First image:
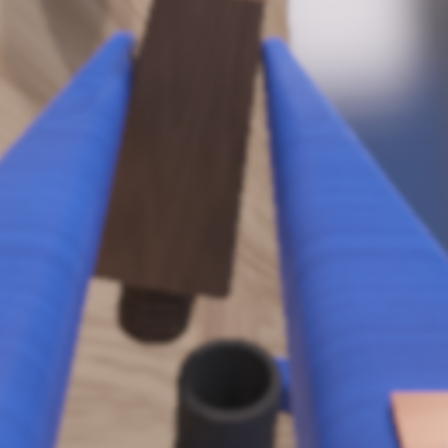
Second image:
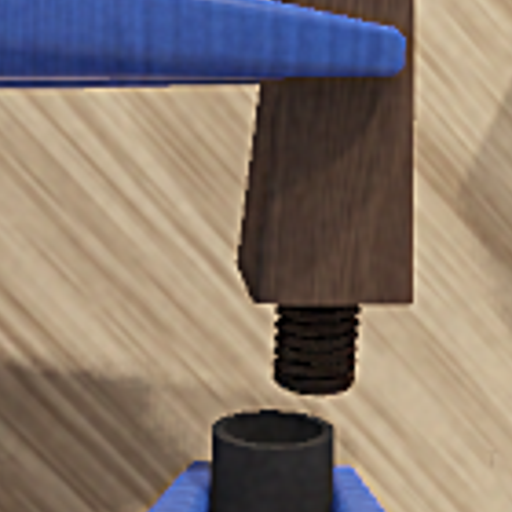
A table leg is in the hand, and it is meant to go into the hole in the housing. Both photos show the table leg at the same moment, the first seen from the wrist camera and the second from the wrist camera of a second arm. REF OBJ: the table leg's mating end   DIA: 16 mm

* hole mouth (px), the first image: (229, 376)
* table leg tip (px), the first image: (153, 319)
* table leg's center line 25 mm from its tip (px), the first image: (172, 216)
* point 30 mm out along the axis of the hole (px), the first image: (239, 247)
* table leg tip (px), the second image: (313, 381)
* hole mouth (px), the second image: (274, 428)
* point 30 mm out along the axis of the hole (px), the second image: (280, 251)
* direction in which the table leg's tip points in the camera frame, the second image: [-0.08, 0.95, 0.31]
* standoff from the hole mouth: 3.5 mm
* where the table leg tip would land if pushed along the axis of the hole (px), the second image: (312, 399)
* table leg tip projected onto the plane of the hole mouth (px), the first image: (152, 333)
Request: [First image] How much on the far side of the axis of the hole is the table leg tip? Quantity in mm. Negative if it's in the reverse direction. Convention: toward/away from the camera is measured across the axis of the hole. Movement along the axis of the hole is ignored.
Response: 11.2
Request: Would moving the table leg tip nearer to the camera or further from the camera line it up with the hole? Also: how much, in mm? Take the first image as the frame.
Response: 11.2 mm nearer
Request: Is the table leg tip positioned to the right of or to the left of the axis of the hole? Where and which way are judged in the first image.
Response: left
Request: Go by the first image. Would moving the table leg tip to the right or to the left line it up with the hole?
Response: right
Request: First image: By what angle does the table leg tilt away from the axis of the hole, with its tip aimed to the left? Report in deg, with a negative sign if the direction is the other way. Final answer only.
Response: 6
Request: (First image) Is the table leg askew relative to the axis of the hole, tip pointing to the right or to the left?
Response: left
